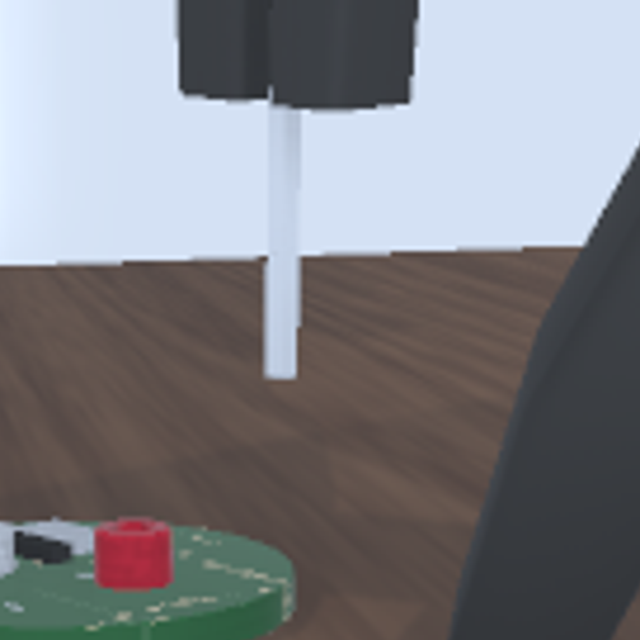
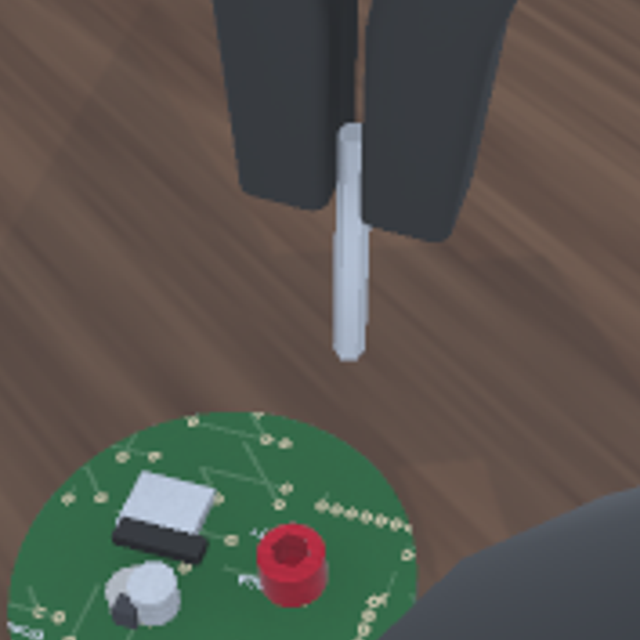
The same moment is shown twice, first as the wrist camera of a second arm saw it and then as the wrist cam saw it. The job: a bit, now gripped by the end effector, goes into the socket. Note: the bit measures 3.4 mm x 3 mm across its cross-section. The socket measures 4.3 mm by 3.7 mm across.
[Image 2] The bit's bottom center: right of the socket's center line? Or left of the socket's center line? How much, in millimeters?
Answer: 8.3 mm right
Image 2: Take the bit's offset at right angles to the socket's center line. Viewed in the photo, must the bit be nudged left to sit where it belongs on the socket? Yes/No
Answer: Yes
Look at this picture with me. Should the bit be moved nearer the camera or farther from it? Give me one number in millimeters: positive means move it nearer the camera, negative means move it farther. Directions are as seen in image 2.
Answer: +16.3 mm
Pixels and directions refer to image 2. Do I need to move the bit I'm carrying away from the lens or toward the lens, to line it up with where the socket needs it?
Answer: I need to move it toward the lens.
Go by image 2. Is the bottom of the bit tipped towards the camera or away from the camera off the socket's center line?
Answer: Away
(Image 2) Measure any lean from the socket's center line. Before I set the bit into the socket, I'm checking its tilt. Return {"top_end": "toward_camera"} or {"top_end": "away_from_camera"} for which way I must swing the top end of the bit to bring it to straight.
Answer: {"top_end": "away_from_camera"}
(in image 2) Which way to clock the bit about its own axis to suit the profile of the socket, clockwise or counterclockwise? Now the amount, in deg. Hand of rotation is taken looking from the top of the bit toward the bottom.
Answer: Can't tell exactly from this view: somewhere between 42° clockwise and 12° clockwise. I'd look again from closer, or from another side.
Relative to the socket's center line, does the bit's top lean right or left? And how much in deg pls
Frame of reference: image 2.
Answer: 3° right
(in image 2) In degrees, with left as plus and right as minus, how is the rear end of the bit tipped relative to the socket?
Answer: -3°
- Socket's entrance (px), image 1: (133, 526)
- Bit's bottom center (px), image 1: (281, 375)
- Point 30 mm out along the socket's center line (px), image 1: (126, 199)
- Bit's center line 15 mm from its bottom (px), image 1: (283, 220)
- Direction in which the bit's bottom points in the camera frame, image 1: [0.02, 0.97, 0.25]
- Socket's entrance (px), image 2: (290, 550)
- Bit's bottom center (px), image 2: (349, 349)
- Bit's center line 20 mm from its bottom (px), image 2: (352, 228)
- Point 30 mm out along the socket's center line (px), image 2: (267, 363)
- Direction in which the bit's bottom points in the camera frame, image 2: [-0.05, 0.71, 0.71]
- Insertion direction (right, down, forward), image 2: [0.02, 0.76, 0.66]
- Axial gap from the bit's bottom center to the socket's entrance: 12.1 mm
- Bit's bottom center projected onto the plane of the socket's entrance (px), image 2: (354, 420)
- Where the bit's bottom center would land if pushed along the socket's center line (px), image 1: (282, 500)
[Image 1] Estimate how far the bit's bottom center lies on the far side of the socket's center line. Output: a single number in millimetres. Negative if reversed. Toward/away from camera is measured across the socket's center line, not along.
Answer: 11.6
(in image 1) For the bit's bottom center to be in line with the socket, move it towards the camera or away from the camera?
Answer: Towards
